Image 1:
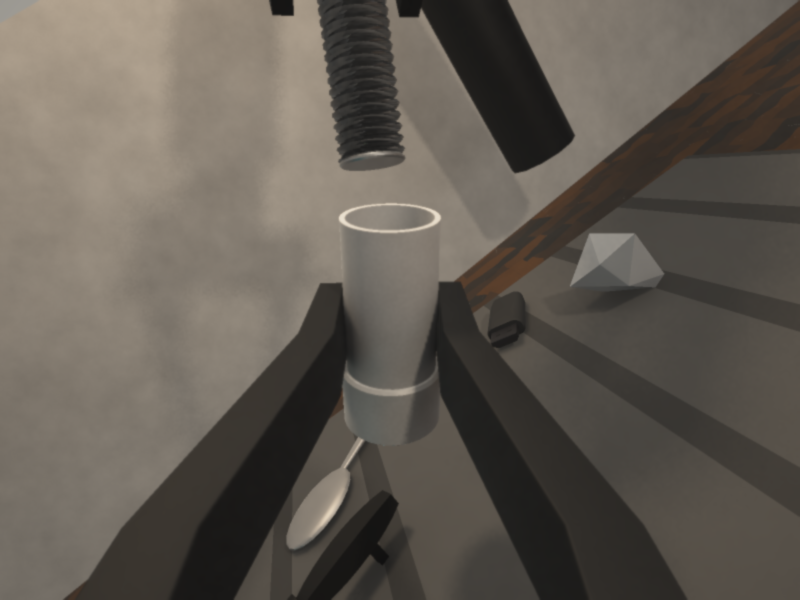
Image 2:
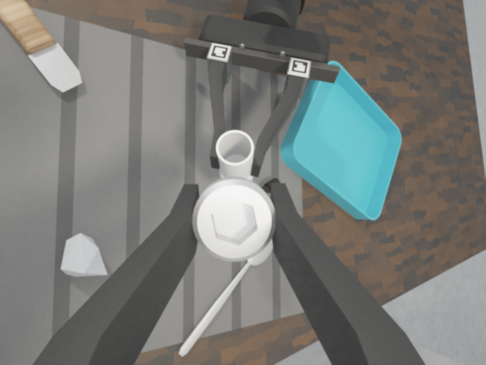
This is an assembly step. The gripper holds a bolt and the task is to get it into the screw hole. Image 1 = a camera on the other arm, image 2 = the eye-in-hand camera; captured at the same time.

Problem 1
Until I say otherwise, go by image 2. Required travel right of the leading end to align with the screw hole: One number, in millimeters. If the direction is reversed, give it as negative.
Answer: 4.7
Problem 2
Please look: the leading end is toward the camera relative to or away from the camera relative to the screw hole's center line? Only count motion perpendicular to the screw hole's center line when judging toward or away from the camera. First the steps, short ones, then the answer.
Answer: Image 2: leading end at x=232, y=194, screw hole at x=234, y=147
Image 1: leading end at x=372, y=164, screw hole at x=389, y=216
Let g be the gap along the axis, d the offset away from image 2's camera, and s the offset to the right in image 2
s ≈ -4.7 mm
In image 2 it looks -27.6 mm out along the axis: 0.38 g + 0.92 d + 0.03 s = -27.6
In image 1 it looks 15.0 mm out along the axis: 0.96 g - 0.27 d - 0.08 s = 15.0
Solving: g = 6.1 mm, d = -32.4 mm
Answer: toward
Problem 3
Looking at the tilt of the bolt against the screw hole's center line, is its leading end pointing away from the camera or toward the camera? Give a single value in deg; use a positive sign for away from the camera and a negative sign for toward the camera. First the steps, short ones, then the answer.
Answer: Leading end at x=232, y=194
50 mm back along its center line: x=233, y=210
If it were straight, that would be at x=228, y=167
The difference has a component of 41.3 px toward the camera
At about 2.22 px/mm, that's 41.3 / 2.22 = 18.6 mm
Its back end leans asin(18.6 / 50) = 22° that way, so its leading end points away from the camera
Answer: 22
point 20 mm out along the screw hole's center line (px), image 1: x=389, y=128
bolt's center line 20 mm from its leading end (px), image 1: x=363, y=93
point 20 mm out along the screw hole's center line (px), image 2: x=233, y=134
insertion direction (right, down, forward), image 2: [0.00, 0.27, 0.96]
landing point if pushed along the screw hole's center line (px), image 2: x=232, y=196
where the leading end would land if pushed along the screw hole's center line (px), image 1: x=373, y=185
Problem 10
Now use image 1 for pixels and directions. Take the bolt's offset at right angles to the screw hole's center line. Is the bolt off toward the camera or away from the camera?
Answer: away from the camera
